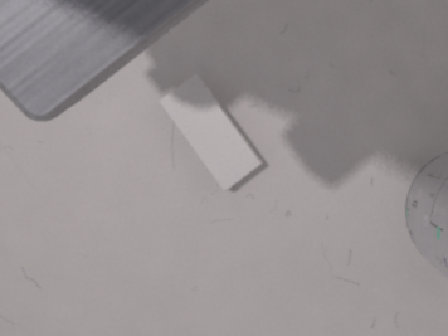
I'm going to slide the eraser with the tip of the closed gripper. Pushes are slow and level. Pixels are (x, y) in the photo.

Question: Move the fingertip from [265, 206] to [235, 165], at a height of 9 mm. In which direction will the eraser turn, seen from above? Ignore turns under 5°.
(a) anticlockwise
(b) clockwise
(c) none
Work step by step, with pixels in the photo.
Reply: In the photo, it goes mostly up.
The center of mass is at [211, 132].
The push's line passes through the center of mass.
Pushing up, through the center of mass, slides it with almost no turn.
Answer: c
